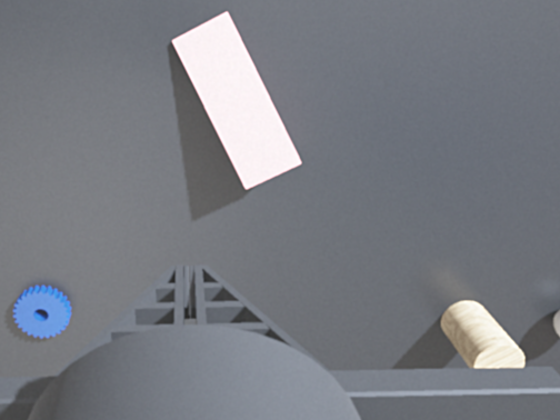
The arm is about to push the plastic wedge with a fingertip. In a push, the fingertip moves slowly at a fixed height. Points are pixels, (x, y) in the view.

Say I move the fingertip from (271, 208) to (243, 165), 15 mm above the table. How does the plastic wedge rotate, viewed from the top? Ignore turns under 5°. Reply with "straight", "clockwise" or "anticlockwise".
clockwise

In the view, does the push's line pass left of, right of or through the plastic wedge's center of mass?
Left of it

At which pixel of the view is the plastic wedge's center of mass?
(245, 117)
